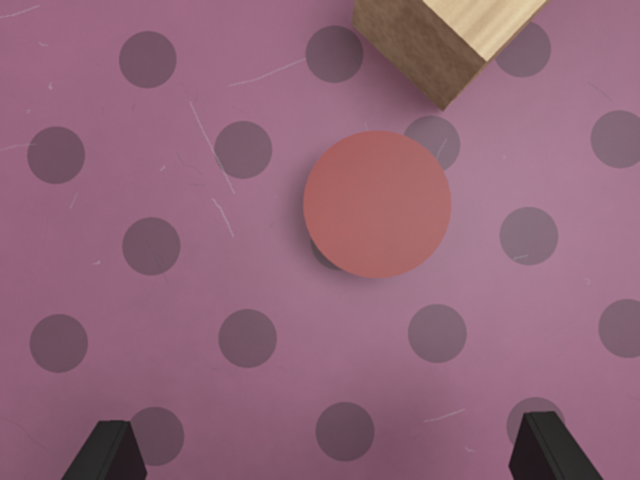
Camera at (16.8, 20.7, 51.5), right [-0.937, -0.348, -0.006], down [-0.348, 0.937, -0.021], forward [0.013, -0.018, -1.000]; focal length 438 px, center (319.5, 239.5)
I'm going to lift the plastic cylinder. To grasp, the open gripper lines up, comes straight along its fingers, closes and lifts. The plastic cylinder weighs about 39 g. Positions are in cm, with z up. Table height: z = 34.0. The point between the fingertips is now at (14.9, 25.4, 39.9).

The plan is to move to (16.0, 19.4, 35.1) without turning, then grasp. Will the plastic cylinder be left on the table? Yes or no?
No

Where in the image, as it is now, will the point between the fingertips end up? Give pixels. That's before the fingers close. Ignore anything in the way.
(353, 222)

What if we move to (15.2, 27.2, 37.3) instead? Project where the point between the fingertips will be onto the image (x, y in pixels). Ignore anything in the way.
(298, 459)

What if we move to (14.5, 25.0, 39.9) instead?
(346, 435)

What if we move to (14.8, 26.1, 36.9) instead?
(322, 423)

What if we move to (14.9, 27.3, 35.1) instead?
(309, 433)

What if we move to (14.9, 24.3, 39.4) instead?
(340, 396)
